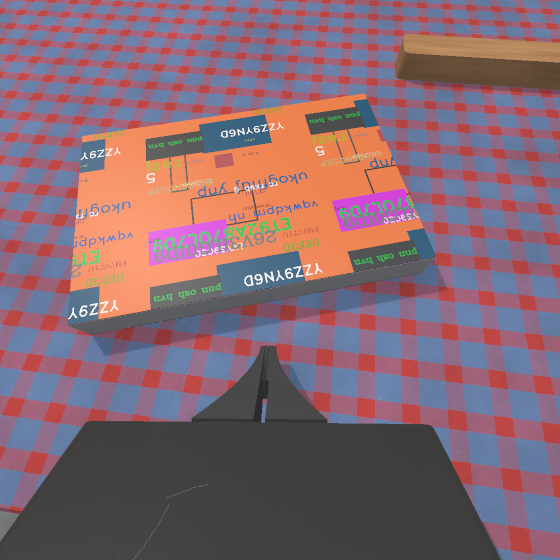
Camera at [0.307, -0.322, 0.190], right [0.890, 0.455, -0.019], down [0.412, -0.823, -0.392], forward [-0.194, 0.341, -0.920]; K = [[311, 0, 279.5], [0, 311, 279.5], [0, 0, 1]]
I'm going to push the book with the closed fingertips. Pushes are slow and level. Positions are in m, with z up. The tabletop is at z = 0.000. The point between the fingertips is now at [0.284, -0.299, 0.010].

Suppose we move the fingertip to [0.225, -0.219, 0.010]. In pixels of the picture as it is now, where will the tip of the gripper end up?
[247, 210]

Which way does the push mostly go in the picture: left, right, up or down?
up

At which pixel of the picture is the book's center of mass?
[242, 201]

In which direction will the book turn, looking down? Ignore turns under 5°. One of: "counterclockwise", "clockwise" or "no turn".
no turn
